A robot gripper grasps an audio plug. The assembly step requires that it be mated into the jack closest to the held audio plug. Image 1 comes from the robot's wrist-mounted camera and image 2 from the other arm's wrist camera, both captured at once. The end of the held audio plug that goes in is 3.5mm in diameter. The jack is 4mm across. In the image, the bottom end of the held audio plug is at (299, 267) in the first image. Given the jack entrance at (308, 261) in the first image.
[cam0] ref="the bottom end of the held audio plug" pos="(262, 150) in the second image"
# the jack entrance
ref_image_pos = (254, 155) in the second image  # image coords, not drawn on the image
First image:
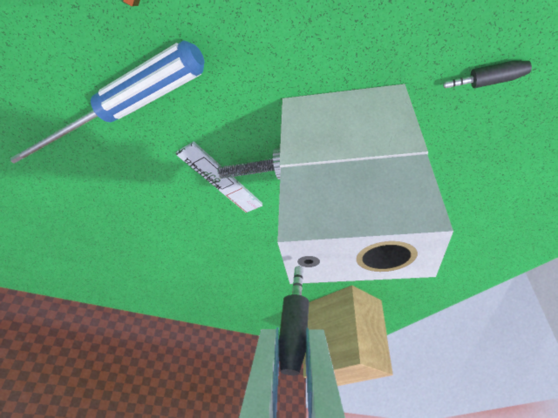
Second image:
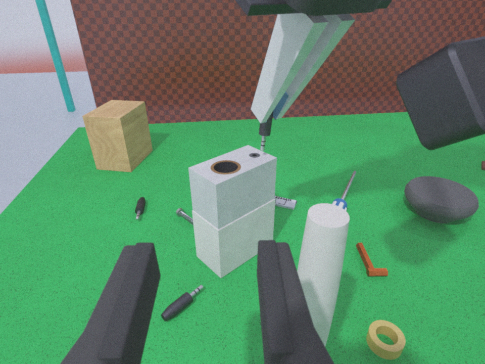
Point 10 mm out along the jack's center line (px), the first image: (309, 284)
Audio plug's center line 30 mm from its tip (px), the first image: (292, 344)
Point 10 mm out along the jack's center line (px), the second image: (254, 144)
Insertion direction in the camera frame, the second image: [0.00, 0.86, 0.51]
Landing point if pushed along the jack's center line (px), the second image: (262, 156)
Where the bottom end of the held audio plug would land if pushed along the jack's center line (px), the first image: (299, 254)
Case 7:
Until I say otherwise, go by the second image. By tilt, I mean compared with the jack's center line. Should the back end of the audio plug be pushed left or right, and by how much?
Left, 5°
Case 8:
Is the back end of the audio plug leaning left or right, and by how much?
Right, 5°
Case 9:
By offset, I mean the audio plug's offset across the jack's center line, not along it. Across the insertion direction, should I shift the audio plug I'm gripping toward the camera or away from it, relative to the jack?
I should shift it away from the camera.
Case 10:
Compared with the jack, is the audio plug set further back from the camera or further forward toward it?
Further forward
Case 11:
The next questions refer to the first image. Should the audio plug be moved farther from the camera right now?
Yes
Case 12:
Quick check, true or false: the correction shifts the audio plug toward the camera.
False
